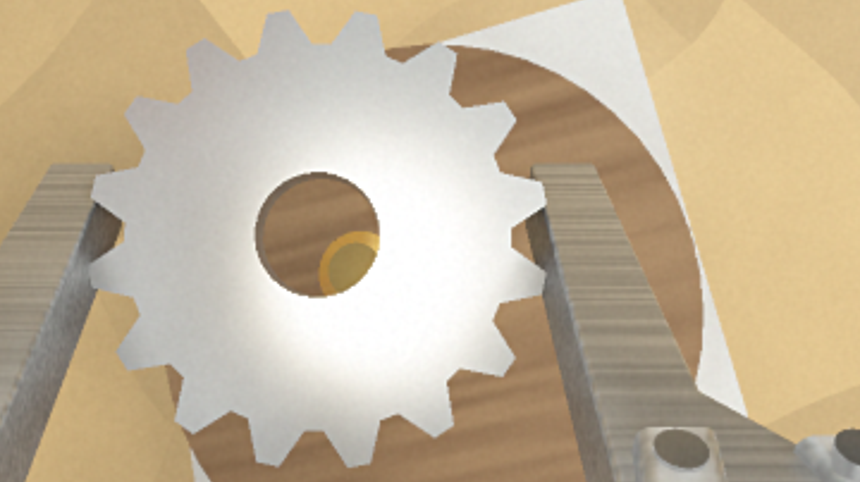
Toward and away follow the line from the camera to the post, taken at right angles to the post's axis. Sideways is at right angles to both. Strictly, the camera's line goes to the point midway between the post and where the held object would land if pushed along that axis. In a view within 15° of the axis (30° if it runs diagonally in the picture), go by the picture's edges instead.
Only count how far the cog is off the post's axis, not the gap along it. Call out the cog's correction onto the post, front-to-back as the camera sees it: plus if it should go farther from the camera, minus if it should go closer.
-2 mm
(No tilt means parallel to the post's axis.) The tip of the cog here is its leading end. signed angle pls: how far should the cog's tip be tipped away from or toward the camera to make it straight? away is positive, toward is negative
-17.3°
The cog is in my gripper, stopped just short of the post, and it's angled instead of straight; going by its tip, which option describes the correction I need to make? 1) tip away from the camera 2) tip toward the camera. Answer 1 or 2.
2
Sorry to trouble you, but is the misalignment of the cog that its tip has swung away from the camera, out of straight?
Yes
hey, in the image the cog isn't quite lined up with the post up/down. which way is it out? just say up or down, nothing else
up
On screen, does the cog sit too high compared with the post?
Yes
